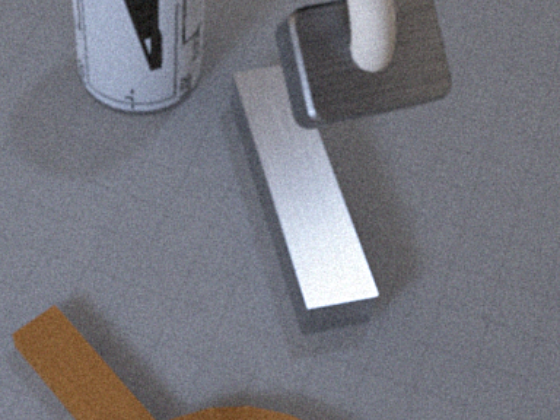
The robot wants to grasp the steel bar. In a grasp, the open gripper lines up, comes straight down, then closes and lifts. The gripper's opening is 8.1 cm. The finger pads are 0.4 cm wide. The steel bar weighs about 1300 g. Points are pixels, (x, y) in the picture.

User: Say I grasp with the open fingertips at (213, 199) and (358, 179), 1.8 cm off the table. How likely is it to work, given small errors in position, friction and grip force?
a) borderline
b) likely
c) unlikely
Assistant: b
